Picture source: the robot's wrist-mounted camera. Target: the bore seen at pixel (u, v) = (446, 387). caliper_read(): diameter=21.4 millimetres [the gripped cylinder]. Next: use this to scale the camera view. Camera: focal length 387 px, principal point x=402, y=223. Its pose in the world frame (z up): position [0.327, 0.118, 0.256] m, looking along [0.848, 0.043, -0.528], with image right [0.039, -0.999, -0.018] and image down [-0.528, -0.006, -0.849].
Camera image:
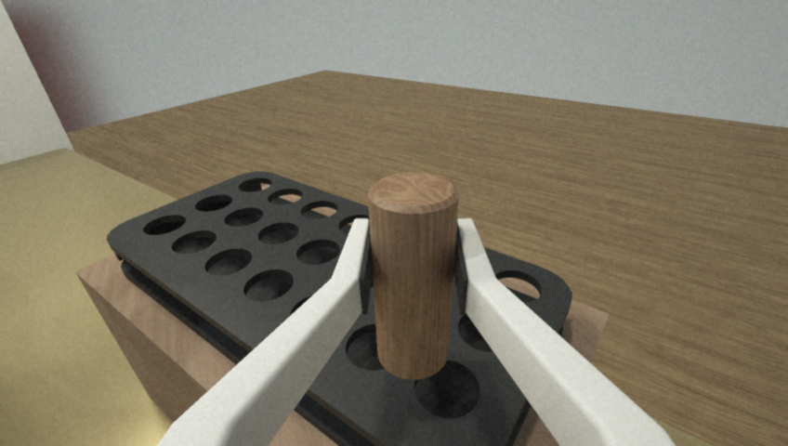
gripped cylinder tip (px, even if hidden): x=412, y=352
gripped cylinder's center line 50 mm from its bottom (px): x=413, y=207
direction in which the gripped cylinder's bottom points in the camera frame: [0.01, 0.87, 0.50]
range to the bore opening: 14.0 cm
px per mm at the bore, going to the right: 3.0
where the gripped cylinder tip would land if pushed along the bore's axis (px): x=413, y=389
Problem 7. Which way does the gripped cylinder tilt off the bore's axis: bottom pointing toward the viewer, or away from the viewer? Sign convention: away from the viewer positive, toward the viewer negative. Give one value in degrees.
-2
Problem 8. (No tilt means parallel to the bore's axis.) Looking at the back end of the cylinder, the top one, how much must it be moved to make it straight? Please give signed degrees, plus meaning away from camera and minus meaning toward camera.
-2°
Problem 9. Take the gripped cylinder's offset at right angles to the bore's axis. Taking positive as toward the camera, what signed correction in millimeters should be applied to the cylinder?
-2 mm
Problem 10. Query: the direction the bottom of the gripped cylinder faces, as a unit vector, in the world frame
[-0.04, 0.01, -1.00]
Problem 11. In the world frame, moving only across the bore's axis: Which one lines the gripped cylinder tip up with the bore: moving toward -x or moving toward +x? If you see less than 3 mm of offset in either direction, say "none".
none
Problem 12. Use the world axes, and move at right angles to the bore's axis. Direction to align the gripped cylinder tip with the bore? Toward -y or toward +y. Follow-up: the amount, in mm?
-y, 11 mm
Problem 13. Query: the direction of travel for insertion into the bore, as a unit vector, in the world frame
[0.00, 0.00, -1.00]
